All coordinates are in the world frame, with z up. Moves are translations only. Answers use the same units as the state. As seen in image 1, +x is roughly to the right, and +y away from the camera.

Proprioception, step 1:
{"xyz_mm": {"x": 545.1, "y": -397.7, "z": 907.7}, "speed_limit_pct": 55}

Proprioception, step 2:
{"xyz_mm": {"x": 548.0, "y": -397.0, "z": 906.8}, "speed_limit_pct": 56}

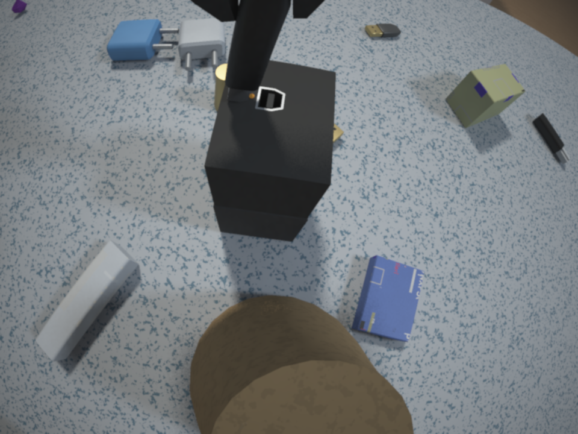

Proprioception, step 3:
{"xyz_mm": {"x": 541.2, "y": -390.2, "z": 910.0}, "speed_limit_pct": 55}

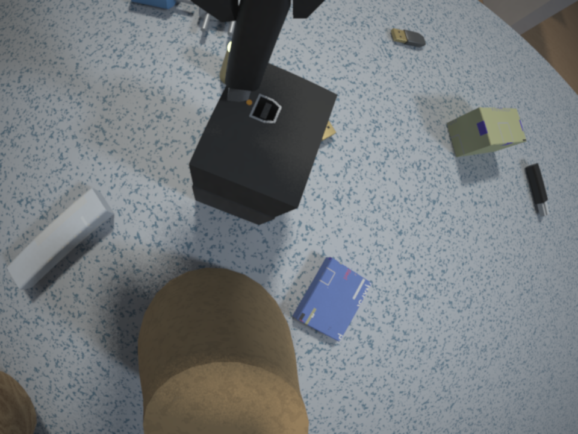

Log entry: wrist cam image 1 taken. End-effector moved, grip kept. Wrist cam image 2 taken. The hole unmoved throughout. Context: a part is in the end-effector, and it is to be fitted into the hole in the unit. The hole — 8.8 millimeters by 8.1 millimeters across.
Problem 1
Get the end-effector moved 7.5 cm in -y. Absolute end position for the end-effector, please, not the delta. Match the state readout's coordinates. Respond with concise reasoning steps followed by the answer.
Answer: Now at {"x": 541.2, "y": -390.2, "z": 910.0}
Move by {"x": 0.0, "y": -75.0, "z": 0.0}
x: 541.2 + 0.0 = 541.2
y: -390.2 - 75.0 = -465.2
z: 910.0 + 0.0 = 910.0
=> {"x": 541.2, "y": -465.2, "z": 910.0}
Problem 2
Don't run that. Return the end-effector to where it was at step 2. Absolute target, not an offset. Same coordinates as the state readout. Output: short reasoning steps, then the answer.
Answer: Now at {"x": 541.2, "y": -390.2, "z": 910.0}
Move by {"x": 6.8, "y": -6.8, "z": -3.2}
x: 541.2 + 6.8 = 548.0
y: -390.2 - 6.8 = -397.0
z: 910.0 - 3.2 = 906.8
=> {"x": 548.0, "y": -397.0, "z": 906.8}
